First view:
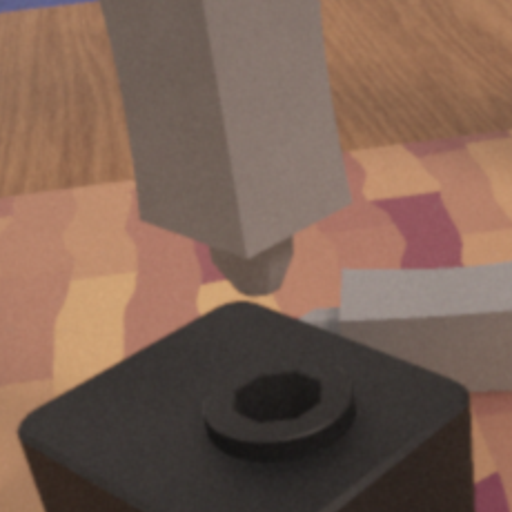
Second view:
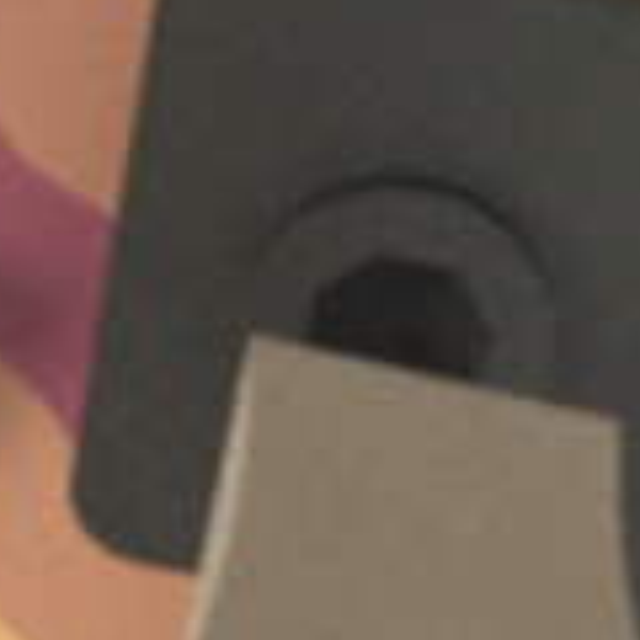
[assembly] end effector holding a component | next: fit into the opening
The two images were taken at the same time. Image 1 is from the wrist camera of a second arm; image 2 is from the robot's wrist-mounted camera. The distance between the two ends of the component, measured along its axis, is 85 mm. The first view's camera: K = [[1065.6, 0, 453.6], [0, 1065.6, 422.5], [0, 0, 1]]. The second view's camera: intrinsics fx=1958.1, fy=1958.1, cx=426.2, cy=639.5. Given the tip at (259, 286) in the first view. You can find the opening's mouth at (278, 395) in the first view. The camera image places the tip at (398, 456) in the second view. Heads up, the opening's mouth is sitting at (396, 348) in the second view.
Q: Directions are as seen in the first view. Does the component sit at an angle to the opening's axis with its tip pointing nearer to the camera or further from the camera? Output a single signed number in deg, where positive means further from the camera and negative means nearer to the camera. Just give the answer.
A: 0
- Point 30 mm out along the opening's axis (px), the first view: (258, 283)
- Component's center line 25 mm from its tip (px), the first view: (241, 180)
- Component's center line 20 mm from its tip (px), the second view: (395, 545)
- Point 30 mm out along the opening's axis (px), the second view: (392, 454)
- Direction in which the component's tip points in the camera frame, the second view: [0.00, -0.48, 0.88]
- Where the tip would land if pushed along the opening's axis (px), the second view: (401, 356)
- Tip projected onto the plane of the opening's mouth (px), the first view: (278, 392)
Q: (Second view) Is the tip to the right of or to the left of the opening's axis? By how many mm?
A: 0.6 mm right
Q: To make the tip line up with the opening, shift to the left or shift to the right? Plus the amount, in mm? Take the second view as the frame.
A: 0.6 mm left
